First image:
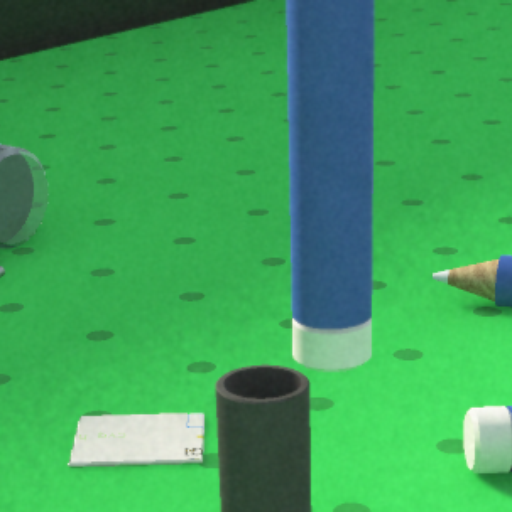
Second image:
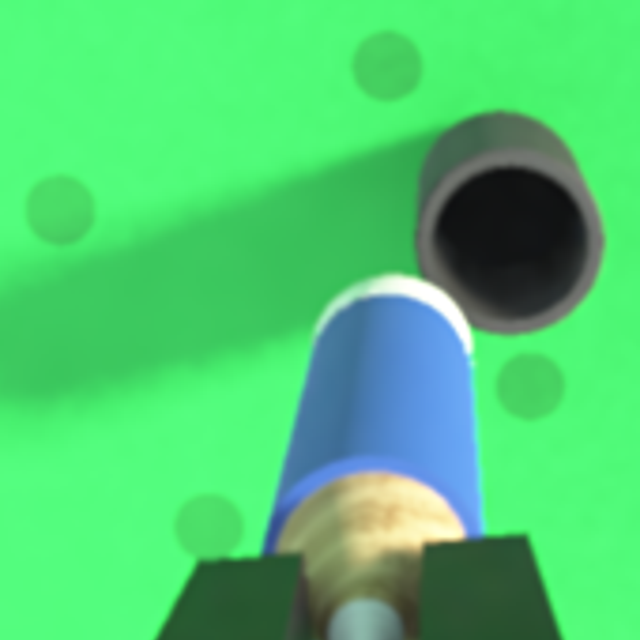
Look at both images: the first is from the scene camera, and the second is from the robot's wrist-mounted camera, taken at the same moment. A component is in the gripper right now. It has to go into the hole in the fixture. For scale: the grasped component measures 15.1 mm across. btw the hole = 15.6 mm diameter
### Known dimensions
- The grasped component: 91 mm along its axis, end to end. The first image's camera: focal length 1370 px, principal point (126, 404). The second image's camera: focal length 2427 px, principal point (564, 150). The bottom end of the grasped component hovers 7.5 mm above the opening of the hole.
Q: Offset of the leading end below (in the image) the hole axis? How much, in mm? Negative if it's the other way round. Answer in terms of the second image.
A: 9.3
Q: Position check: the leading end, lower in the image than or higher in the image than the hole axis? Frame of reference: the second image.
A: lower
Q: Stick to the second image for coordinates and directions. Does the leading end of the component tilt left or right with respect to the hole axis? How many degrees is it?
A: 0 deg
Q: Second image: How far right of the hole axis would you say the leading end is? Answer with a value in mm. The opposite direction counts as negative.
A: -11.6
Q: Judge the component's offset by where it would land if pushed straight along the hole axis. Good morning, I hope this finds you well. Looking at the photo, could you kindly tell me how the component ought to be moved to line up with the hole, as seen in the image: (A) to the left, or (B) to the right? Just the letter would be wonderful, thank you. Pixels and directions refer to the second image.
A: B
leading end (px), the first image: (332, 358)
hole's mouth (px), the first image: (262, 382)
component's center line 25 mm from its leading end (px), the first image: (331, 234)
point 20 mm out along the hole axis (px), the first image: (259, 288)
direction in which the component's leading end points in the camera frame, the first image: [0.07, 0.91, 0.42]
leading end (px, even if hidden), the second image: (391, 352)
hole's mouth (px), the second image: (510, 243)
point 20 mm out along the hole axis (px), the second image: (517, 277)
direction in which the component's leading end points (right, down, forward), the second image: [-0.05, -0.12, 0.99]
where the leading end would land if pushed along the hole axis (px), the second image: (393, 337)
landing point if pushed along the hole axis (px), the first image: (332, 393)
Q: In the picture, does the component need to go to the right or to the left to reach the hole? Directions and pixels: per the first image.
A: It needs to go to the left.
